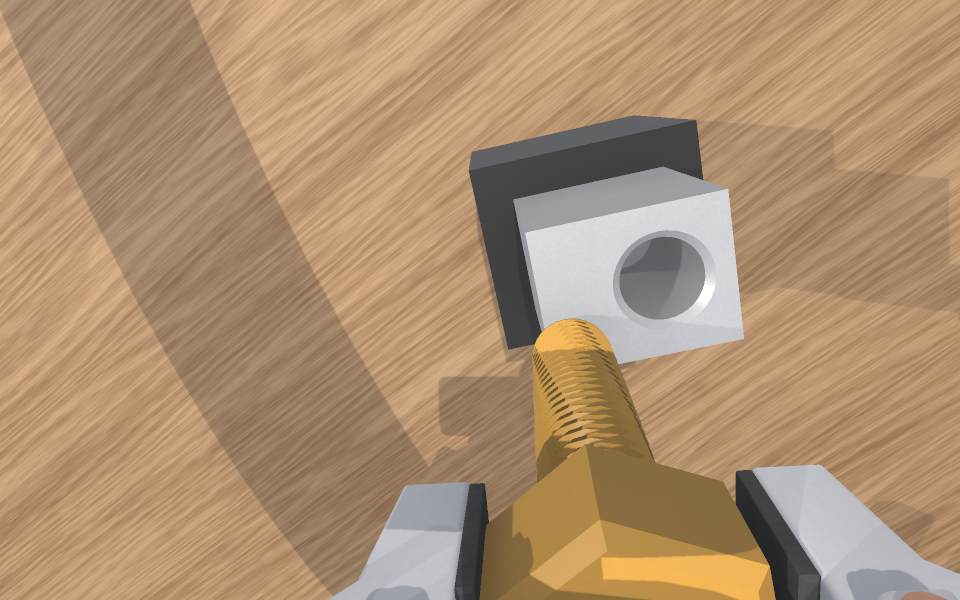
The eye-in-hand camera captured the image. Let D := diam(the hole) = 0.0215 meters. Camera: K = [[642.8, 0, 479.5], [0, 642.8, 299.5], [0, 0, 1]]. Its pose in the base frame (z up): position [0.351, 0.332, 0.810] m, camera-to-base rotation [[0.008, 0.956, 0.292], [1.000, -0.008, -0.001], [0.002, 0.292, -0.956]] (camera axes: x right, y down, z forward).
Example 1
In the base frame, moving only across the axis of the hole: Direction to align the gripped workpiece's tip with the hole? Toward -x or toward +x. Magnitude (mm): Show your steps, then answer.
Move to the right ≈ 22.9 mm, along [0.01, 1.00, 0.00]
Move toward the bottom of the picture ≈ -17.8 mm, along [1.00, -0.01, 0.00]
x: 22.9 × 0.01 + -17.8 × 1.0 = -17.6 mm
Answer: 17.6 mm -x
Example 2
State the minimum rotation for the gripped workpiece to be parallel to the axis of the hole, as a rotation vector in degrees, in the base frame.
[-4, 1, 0]
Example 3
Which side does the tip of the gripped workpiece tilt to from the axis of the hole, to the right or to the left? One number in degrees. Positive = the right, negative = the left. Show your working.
Tip at [571, 354]
50 mm back along its center line: [592, 455]
If it were straight, that would be at [610, 461]
The difference has a component of 18.6 px to the left
At about 5.73 px/mm, that's 18.6 / 5.73 = 3.2 mm
Its rear end leans asin(3.2 / 50) = 4° that way, so its tip points to the right
Answer: 4
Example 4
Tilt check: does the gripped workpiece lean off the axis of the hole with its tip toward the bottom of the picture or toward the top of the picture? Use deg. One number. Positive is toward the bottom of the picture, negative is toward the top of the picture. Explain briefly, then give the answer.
Tip at [571, 354]
50 mm back along its center line: [592, 455]
If it were straight, that would be at [610, 461]
The difference has a component of 5.4 px toward the top of the picture
At about 5.08 px/mm, that's 5.4 / 5.08 = 1.1 mm
Its rear end leans asin(1.1 / 50) = 1° that way, so its tip points toward the bottom of the picture
Answer: 1
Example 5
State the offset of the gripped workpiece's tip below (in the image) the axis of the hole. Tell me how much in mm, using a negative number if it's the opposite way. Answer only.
17.8
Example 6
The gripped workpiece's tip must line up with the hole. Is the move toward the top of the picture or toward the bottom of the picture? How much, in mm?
17.8 mm up
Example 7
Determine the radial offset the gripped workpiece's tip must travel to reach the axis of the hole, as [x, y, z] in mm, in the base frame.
[-17.6, 23.0, 0.0]
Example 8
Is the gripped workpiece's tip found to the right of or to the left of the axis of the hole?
Left
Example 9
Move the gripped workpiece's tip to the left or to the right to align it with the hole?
Right
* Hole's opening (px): [664, 281]
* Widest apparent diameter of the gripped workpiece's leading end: 73 px
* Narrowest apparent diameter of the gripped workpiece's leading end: 68 px
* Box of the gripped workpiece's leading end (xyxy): [535, 320, 608, 388]
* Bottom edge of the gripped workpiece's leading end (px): [570, 388]
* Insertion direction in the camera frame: [0.00, -0.29, 0.96]
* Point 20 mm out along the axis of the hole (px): [689, 305]
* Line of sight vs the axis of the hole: 22 degrees
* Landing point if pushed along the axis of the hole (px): [569, 348]
